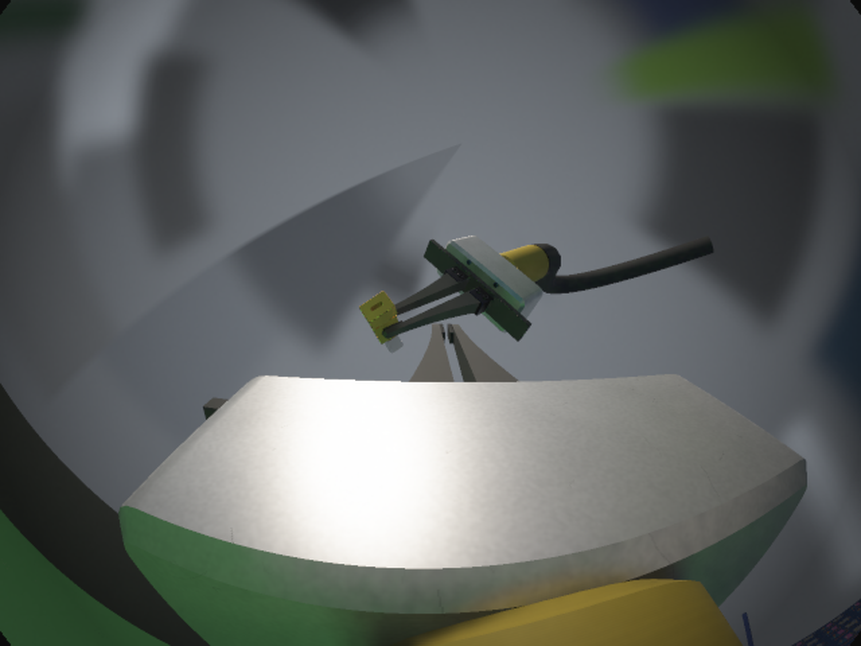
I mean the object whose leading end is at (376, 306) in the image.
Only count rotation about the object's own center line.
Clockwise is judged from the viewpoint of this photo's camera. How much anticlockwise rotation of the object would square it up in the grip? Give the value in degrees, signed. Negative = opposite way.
6
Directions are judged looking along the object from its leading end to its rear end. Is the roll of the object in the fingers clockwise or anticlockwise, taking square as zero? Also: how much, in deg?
6° clockwise
